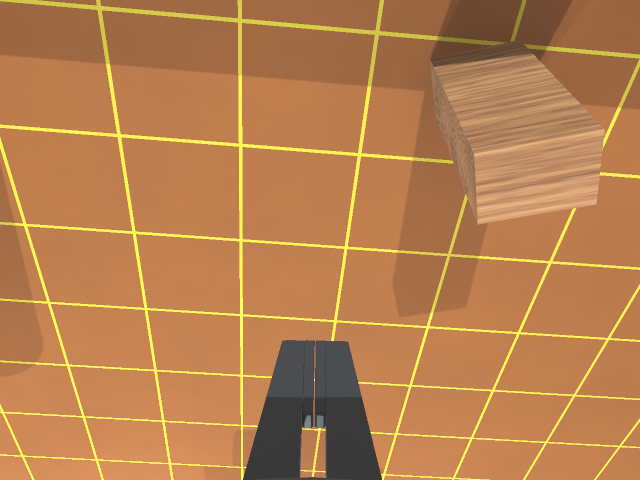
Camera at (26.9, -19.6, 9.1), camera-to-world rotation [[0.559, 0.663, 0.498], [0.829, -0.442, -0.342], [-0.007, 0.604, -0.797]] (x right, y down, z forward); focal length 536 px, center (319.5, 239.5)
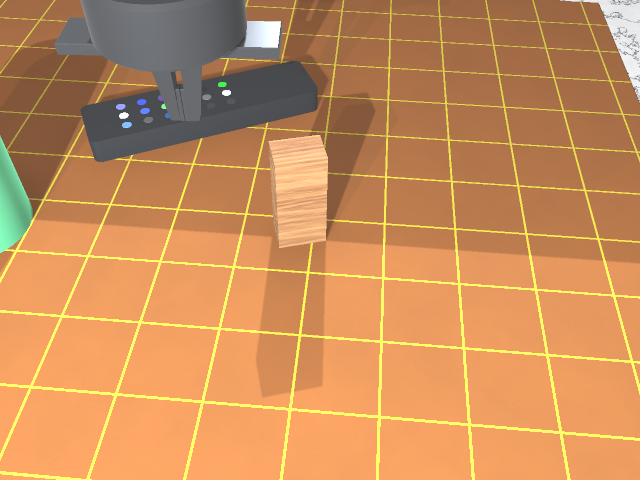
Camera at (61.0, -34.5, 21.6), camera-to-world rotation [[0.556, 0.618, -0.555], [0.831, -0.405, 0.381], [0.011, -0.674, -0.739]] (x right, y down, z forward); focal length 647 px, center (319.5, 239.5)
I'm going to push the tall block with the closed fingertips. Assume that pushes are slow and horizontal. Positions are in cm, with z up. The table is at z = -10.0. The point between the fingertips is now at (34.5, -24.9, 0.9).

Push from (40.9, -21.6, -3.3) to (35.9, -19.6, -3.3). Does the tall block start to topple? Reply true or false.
true
